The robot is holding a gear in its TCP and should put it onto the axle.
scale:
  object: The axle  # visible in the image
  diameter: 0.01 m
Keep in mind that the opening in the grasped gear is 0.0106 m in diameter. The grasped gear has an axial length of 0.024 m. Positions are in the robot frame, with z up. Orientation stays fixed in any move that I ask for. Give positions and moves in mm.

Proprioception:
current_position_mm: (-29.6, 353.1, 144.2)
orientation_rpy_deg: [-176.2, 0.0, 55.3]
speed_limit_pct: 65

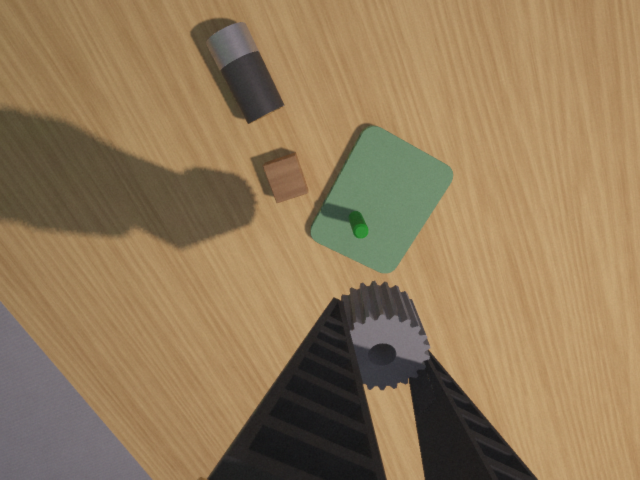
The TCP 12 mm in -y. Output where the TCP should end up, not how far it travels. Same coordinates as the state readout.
(-29.6, 341.1, 144.2)
